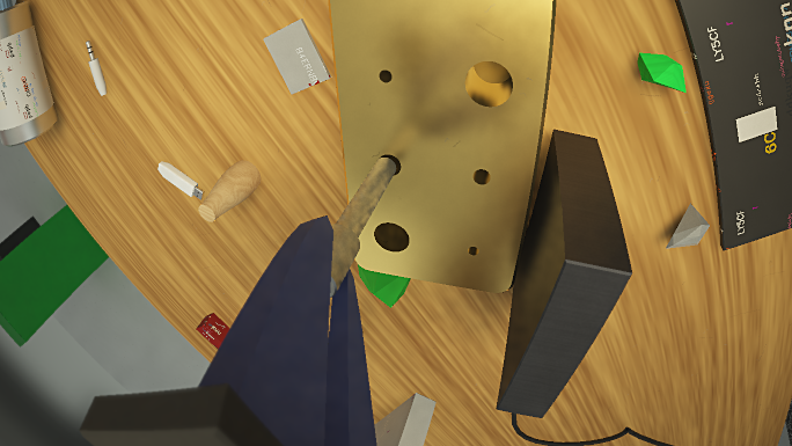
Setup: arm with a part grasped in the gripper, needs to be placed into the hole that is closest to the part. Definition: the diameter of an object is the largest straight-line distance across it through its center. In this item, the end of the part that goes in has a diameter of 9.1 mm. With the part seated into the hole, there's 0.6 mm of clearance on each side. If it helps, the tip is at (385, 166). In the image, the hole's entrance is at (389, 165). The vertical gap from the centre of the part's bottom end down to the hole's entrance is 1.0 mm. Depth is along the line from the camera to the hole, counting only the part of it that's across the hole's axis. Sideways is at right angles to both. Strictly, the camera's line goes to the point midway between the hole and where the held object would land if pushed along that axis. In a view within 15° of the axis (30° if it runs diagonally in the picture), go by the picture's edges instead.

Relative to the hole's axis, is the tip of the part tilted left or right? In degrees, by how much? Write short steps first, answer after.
Tip at (385, 166)
50 mm back along its center line: (341, 240)
If it were straight, that would be at (341, 240)
The difference has a component of 0.0 px right
At about 3.04 px/mm, that's 0.0 / 3.04 = 0.0 mm
Its back end leans asin(0.0 / 50) = 0° that way
Answer: 0°
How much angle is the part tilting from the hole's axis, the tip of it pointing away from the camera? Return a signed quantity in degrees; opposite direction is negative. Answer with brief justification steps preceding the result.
If it were straight, the part would be seen about 34° from end-on
It's seen about 34° from end-on
Its back end leans 34 - 34 = 0°
Answer: 0
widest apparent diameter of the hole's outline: 24 px
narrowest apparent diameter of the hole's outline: 20 px
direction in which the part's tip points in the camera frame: [0.33, -0.56, 0.76]
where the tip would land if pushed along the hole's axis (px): (386, 165)
